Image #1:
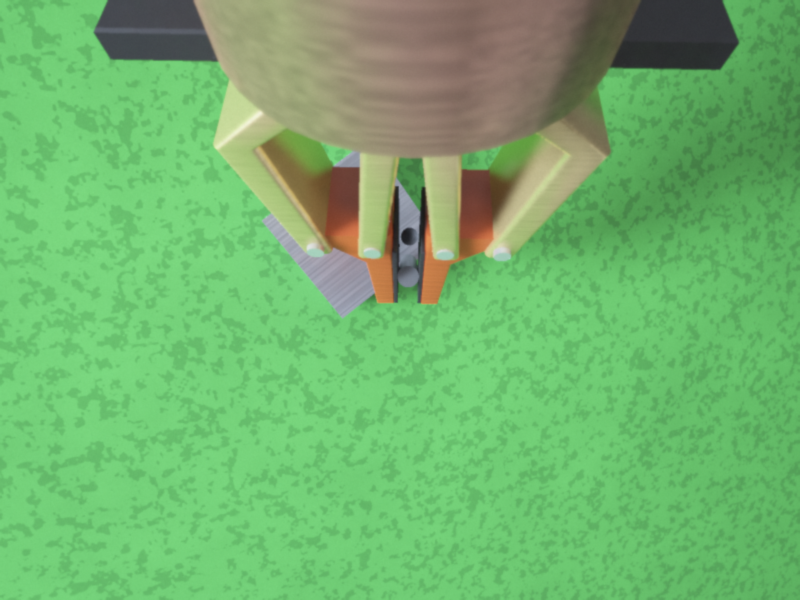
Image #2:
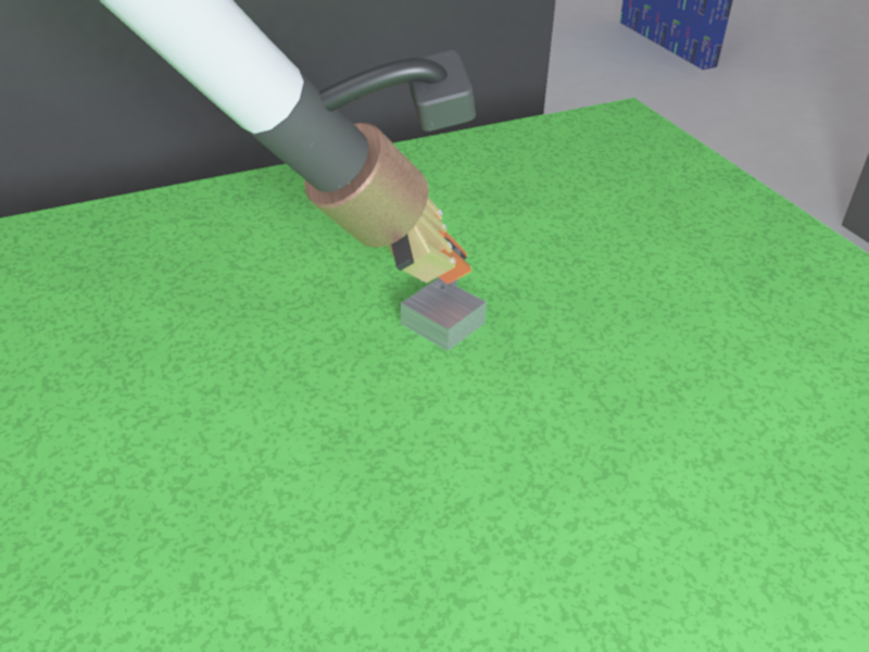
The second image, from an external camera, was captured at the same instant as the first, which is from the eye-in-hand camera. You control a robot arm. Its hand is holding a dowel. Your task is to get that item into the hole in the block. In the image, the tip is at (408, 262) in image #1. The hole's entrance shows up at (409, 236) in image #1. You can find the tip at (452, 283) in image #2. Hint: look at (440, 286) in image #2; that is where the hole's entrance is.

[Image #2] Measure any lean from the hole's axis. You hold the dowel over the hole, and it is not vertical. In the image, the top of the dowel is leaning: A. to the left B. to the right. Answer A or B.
B

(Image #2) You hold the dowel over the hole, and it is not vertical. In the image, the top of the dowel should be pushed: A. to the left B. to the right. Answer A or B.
A

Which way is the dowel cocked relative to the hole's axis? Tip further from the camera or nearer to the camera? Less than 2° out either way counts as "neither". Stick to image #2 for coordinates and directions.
Further

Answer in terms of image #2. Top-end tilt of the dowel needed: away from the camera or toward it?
The top end needs tilting 15° away from the camera.

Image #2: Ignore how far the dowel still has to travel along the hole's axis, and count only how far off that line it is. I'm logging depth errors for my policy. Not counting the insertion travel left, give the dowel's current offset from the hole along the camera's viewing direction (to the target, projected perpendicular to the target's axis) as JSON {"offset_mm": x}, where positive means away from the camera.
{"offset_mm": 2}

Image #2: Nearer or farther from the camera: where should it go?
nearer
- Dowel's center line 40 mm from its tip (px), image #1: (408, 276)
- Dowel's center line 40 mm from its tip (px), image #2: (456, 251)
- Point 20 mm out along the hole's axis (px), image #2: (441, 266)
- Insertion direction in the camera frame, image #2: [-0.02, 0.78, 0.63]
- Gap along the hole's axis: 2 mm
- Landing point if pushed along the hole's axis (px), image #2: (452, 285)
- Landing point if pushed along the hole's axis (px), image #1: (407, 262)
